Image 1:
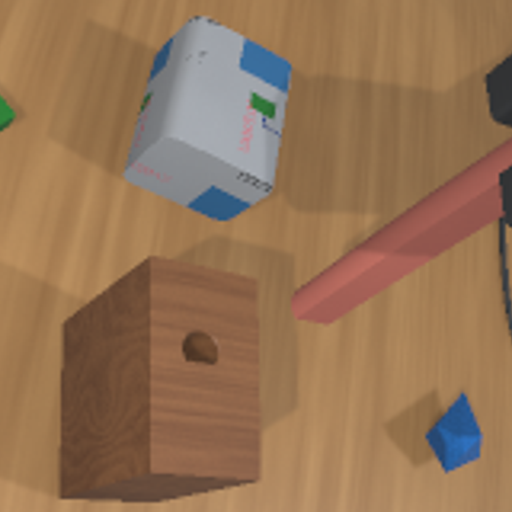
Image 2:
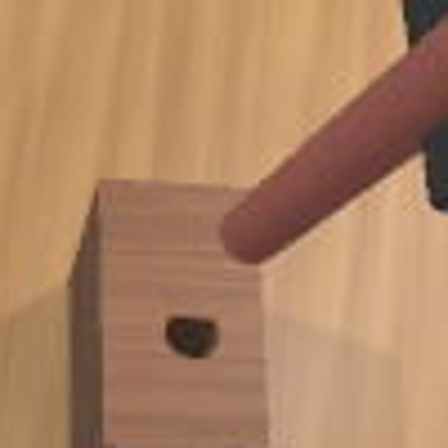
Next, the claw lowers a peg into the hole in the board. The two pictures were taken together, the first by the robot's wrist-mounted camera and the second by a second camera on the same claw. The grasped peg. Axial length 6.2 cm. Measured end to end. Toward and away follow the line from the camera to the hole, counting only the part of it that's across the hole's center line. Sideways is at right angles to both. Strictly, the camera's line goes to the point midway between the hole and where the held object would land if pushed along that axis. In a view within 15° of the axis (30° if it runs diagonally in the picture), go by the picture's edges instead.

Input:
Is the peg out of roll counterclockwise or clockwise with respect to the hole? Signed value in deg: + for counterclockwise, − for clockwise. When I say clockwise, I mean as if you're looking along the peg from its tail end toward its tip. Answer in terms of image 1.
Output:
0

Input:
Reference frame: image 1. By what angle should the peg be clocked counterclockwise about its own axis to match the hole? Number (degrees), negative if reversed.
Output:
0

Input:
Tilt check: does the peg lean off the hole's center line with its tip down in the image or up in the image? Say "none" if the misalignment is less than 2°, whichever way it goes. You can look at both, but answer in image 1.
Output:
Down

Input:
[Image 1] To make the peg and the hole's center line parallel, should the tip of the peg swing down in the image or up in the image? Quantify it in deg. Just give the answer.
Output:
Up, 7°

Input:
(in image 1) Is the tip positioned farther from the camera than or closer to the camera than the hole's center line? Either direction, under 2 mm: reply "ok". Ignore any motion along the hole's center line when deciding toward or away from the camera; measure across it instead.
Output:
ok

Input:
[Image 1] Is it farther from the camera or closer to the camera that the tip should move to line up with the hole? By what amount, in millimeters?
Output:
Farther, 1.1 mm

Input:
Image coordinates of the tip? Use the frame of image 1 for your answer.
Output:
(311, 309)

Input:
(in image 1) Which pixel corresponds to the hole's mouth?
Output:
(201, 350)

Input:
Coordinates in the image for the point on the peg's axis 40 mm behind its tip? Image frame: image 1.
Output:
(478, 197)

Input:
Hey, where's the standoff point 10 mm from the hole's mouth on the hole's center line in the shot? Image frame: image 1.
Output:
(228, 337)

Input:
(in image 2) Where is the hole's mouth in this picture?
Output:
(192, 333)

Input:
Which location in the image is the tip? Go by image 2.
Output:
(249, 234)

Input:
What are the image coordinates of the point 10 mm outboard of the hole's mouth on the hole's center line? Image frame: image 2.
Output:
(206, 312)

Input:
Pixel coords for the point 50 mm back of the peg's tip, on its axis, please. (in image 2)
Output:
(434, 87)

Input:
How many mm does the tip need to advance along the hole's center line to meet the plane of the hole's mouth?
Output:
35.4 mm

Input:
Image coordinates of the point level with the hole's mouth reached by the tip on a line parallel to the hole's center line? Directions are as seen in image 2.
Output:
(192, 321)

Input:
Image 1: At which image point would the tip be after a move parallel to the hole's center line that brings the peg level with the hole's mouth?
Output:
(201, 359)
